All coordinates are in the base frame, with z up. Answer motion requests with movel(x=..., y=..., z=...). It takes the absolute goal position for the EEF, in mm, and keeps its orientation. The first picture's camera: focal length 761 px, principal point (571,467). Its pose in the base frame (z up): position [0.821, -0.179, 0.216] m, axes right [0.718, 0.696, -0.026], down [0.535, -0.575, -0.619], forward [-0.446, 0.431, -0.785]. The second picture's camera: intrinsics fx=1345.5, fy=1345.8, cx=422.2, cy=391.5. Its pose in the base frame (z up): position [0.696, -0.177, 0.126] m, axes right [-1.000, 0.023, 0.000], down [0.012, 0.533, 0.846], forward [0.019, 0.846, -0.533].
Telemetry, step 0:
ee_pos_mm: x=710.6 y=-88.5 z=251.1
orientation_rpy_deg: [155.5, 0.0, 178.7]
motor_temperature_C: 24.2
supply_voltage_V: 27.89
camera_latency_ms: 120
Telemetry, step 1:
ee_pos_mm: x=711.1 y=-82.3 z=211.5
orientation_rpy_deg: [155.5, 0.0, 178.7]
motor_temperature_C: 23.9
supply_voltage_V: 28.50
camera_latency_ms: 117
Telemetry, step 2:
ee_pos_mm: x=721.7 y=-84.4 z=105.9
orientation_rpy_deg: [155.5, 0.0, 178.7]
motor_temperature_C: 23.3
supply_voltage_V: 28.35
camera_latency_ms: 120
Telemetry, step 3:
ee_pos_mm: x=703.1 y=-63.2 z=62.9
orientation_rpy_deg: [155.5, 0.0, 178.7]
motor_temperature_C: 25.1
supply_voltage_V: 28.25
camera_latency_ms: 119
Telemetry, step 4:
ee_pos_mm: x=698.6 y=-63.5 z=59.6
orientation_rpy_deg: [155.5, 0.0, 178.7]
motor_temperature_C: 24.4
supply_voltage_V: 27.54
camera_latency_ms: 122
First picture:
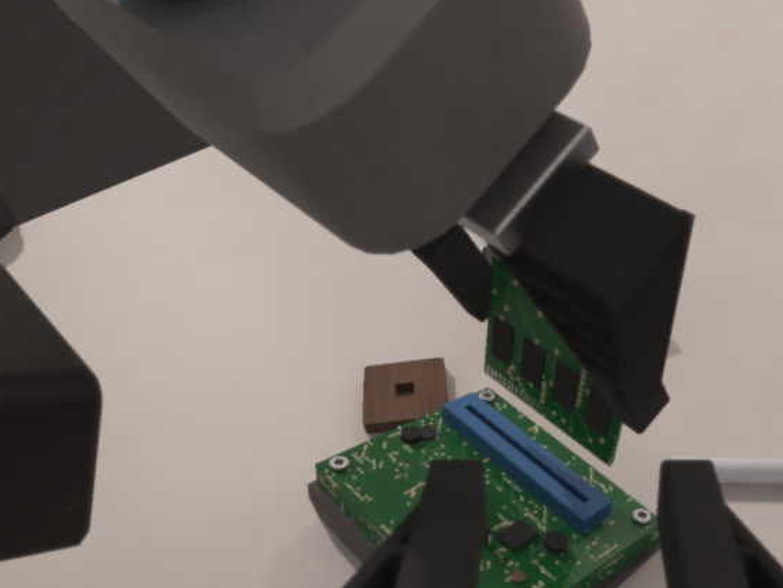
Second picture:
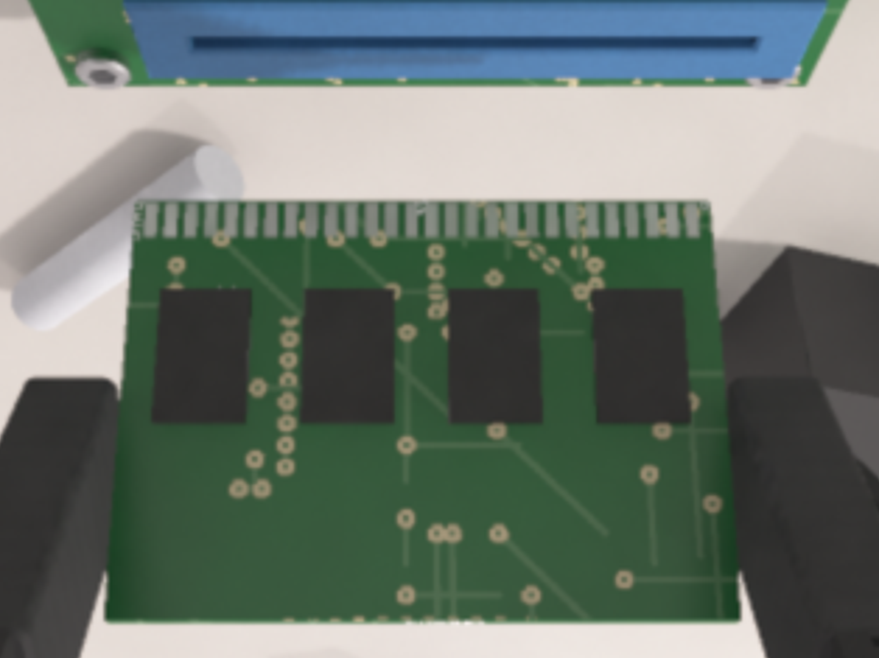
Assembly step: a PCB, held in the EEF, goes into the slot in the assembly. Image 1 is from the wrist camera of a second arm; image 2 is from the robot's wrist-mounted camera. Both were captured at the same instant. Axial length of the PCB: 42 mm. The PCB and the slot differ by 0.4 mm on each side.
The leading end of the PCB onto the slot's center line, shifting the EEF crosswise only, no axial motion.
movel(x=693.3, y=-65.2, z=60.0)
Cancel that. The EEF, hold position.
movel(x=698.6, y=-63.5, z=59.6)
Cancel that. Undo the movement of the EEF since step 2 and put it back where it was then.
movel(x=721.7, y=-84.4, z=105.9)
